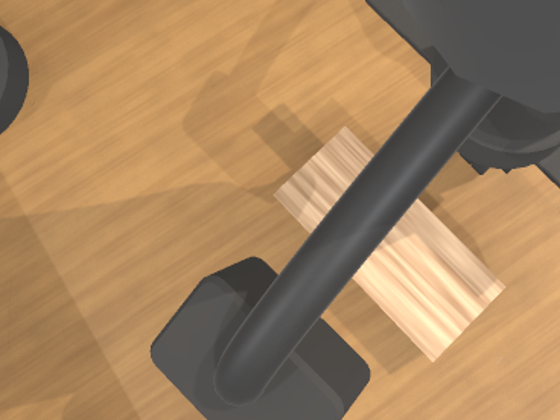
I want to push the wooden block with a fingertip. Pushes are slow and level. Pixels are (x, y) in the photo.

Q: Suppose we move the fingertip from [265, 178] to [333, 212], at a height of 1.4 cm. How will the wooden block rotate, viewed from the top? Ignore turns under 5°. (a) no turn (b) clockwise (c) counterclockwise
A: a
